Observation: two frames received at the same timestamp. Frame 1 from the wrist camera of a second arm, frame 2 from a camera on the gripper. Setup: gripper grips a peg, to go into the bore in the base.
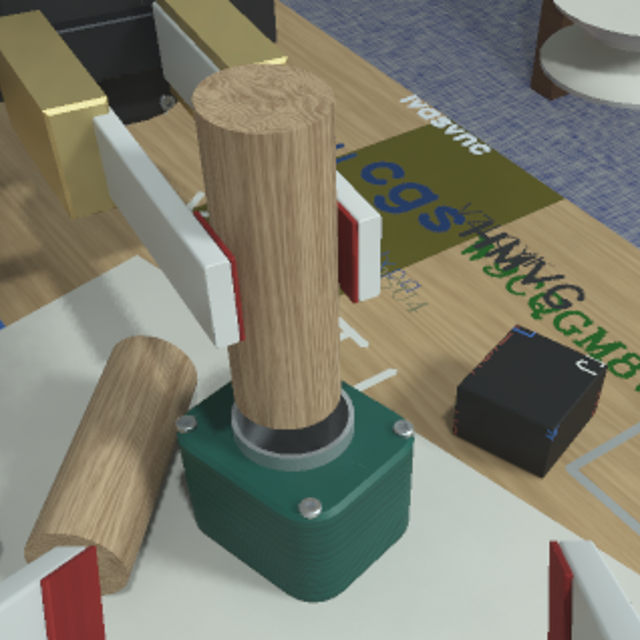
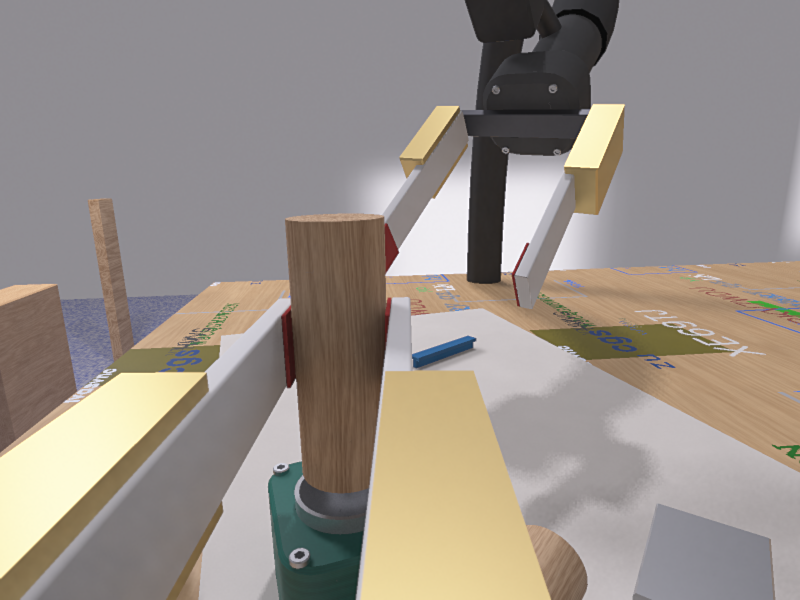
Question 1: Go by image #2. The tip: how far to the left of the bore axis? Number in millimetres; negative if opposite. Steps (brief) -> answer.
Tip at [346, 466], bore at [345, 485]
Gap along the axis ≈ 7.8 mm
Pushed straight in, it lands at [347, 487]
Its miss has a component of 1.6 px right
Scale that way ≈ 3.03 px/mm
Offset = 1.6 / 3.03 = 0.5 mm
=> -0.5
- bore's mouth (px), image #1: [292, 413]
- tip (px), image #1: [287, 391]
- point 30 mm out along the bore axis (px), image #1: [286, 327]
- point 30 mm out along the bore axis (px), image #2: [342, 402]
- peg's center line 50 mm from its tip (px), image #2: [339, 319]
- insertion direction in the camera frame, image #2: [0.02, 0.97, 0.24]
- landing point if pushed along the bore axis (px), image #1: [289, 412]
